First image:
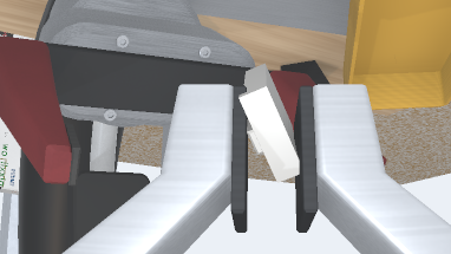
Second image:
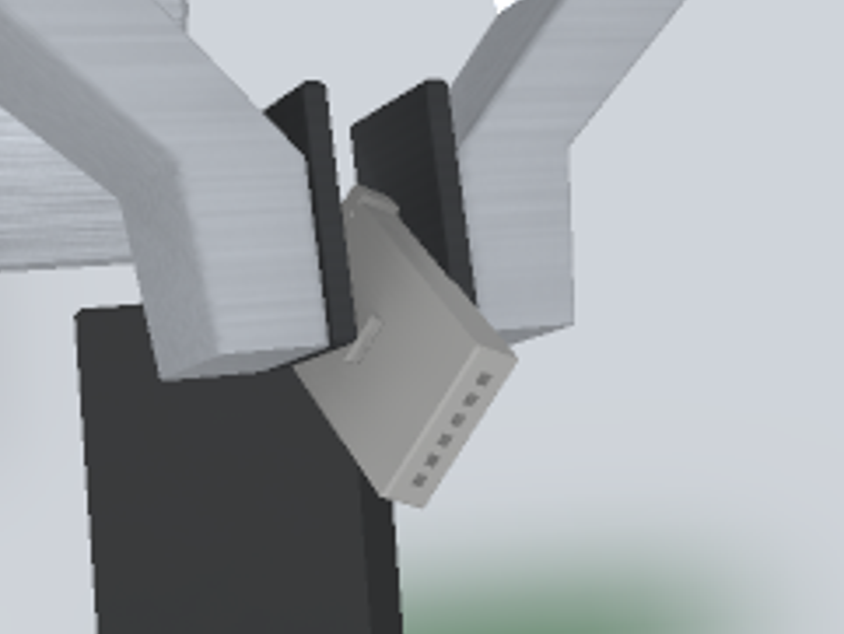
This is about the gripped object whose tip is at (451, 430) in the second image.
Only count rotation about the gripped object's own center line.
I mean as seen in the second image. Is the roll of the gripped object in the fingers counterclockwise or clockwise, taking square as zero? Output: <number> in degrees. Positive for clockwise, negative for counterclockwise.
23

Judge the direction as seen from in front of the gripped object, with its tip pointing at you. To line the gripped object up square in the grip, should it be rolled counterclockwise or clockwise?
Counterclockwise
